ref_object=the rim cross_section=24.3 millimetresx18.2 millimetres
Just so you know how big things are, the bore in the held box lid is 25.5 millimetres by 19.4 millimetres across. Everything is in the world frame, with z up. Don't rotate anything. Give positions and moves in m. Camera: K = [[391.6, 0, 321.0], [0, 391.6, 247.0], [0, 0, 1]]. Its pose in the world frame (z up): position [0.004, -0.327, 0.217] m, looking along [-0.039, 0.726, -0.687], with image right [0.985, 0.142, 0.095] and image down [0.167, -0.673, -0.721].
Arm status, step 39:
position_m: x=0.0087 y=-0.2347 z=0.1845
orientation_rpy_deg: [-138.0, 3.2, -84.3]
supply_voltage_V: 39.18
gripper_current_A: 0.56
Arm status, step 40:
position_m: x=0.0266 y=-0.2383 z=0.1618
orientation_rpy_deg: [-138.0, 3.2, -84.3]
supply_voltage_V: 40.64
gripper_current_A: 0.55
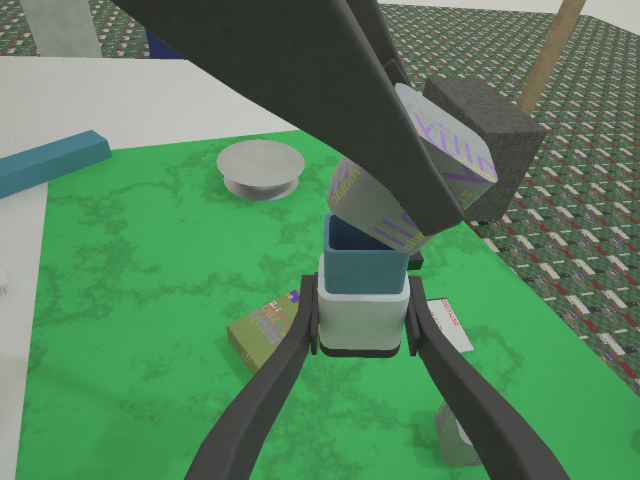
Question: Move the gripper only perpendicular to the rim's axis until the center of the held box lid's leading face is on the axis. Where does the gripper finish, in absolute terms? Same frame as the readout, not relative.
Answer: x=0.0248 y=-0.2387 z=0.1616
